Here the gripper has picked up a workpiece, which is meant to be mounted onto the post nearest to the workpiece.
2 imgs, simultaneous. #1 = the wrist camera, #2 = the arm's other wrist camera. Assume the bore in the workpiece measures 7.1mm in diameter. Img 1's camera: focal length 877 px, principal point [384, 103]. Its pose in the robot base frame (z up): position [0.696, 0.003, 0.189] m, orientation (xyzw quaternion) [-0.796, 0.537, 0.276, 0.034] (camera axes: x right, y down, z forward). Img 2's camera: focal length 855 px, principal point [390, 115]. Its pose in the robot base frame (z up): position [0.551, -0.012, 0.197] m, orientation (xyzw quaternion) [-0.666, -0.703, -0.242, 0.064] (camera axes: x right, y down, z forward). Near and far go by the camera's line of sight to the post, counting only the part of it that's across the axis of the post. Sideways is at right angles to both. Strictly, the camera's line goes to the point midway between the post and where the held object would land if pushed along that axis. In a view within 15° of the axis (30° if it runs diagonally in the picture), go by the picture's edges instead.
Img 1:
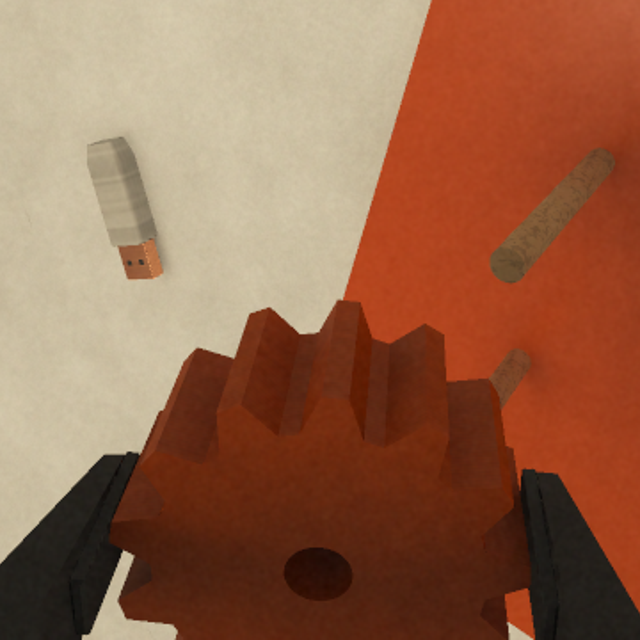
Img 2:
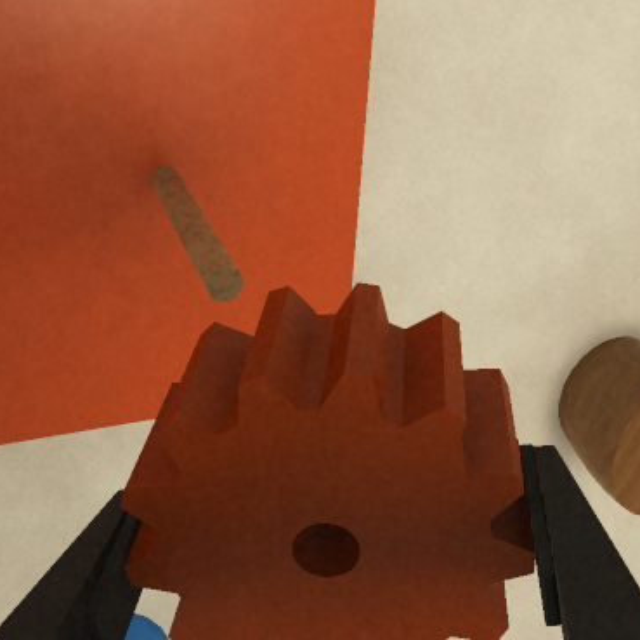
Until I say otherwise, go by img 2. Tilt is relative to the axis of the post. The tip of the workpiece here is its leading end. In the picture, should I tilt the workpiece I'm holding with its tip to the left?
Yes
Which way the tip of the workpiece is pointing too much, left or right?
It points too much to the right.
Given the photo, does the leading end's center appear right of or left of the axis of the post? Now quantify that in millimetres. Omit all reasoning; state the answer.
3 mm right
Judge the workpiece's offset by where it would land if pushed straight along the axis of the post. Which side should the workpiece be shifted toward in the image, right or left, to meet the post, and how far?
Left, 3 mm
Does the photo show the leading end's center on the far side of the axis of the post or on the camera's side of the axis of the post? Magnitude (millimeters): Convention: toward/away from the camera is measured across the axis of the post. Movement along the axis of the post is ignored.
3 mm to the camera's side
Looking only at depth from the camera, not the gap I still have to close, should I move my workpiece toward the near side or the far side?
Toward the far side.
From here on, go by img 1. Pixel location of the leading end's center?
[333, 455]
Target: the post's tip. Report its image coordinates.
[507, 265]
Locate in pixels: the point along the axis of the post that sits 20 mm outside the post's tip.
[459, 319]
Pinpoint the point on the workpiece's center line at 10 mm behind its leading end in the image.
[325, 519]
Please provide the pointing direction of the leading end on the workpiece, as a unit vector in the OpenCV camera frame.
[0.04, -0.32, 0.95]
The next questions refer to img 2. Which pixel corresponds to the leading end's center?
[341, 437]
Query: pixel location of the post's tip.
[225, 285]
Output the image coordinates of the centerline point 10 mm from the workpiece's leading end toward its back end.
[333, 498]
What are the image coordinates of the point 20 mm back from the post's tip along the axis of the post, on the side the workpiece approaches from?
[256, 340]
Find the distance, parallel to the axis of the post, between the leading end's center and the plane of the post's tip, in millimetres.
52 mm
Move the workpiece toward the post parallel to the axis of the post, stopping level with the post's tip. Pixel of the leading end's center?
[234, 264]
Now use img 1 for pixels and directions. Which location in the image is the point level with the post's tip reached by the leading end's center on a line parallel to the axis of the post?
[493, 279]
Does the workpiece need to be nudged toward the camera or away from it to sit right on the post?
Toward it
